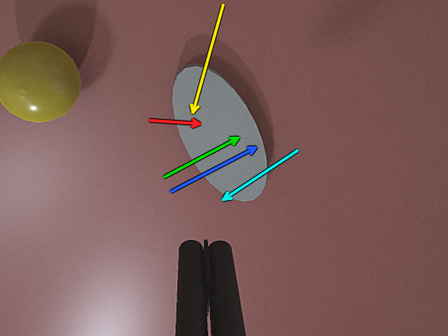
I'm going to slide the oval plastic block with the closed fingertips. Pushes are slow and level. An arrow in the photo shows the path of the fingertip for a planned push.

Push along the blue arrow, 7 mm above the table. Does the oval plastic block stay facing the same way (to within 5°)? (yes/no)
no
